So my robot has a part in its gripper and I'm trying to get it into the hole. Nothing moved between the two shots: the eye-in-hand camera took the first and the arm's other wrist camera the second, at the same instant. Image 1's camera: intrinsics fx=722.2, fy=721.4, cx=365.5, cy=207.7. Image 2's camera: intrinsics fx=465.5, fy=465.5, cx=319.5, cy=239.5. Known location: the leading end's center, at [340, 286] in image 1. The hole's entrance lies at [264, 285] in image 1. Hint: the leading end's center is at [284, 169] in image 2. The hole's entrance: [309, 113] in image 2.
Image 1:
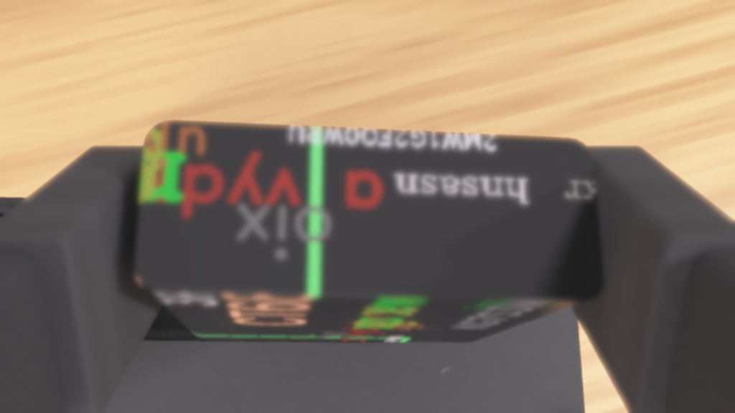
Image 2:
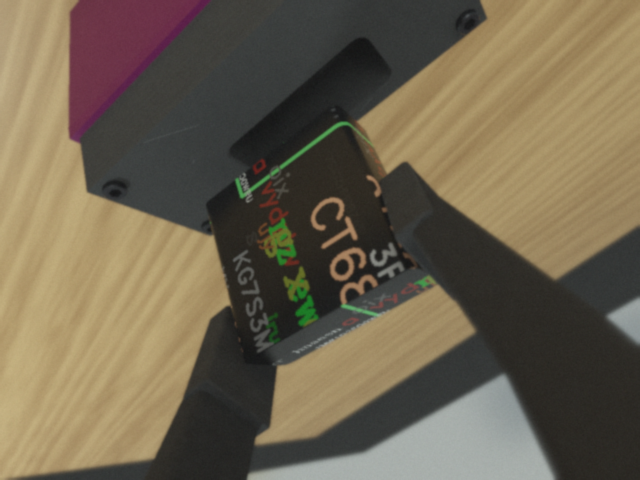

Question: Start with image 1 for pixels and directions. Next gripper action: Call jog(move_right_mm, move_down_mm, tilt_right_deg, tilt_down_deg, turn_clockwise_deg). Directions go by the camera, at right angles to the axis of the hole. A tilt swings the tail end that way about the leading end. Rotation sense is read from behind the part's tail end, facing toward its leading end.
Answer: jog(-14.3, -2.1, -2, 0, 0)
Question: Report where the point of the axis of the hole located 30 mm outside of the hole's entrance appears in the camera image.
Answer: [253, 254]
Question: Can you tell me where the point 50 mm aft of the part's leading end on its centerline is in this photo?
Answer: [376, 213]
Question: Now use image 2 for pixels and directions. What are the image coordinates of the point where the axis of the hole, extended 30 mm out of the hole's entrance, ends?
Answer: [345, 185]
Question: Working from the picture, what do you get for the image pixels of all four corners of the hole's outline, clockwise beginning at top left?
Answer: [224, 152], [362, 31], [395, 74], [267, 177]
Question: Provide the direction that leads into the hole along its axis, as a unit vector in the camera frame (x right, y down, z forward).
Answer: [-0.34, -0.81, 0.48]
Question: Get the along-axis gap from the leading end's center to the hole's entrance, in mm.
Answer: 13.4 mm
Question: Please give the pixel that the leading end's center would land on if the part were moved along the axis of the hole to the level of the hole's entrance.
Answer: [271, 138]
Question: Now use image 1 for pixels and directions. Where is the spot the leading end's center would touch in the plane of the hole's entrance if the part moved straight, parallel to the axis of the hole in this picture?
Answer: [337, 297]
